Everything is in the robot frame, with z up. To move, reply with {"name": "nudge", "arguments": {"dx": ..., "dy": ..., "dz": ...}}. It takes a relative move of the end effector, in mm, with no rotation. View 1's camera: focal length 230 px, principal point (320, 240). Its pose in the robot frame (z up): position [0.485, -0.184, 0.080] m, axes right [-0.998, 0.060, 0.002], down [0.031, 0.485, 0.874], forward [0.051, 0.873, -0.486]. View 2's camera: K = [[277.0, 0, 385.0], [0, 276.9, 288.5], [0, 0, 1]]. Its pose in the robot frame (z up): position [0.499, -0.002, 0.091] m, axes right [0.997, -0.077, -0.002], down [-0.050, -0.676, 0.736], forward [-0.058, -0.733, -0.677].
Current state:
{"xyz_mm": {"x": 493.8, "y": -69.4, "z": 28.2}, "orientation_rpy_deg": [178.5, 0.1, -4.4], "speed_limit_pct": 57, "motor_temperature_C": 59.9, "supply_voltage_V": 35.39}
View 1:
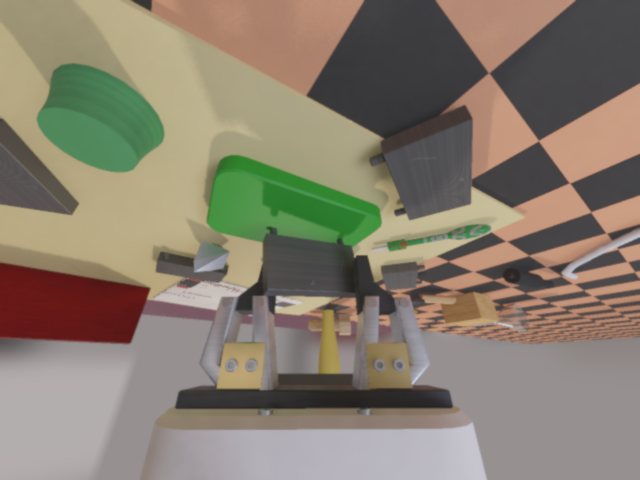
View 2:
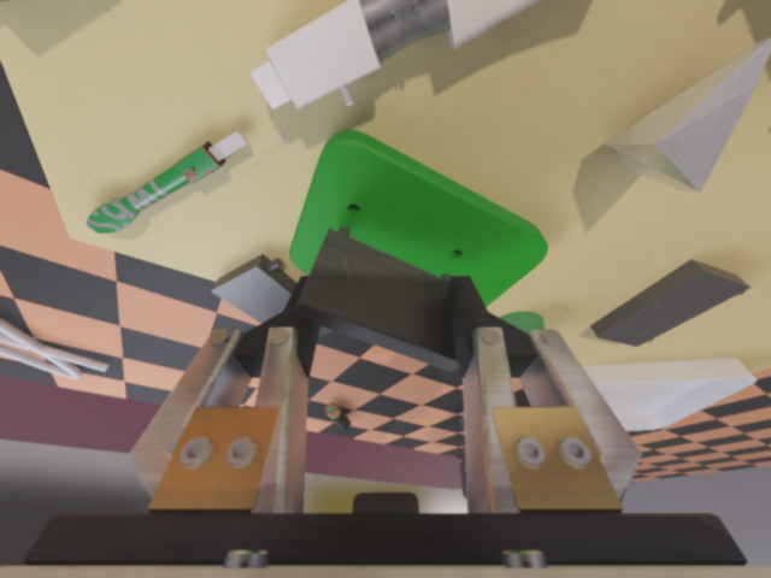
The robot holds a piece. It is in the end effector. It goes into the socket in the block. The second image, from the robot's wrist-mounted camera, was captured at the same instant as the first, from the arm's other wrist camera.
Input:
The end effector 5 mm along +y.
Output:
{"name": "nudge", "arguments": {"dx": 0.0, "dy": 5.0, "dz": 0.0}}
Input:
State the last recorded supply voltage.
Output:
35.39 V
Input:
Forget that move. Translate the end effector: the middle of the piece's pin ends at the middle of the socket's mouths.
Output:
{"name": "nudge", "arguments": {"dx": 4.2, "dy": 7.0, "dz": -2.6}}
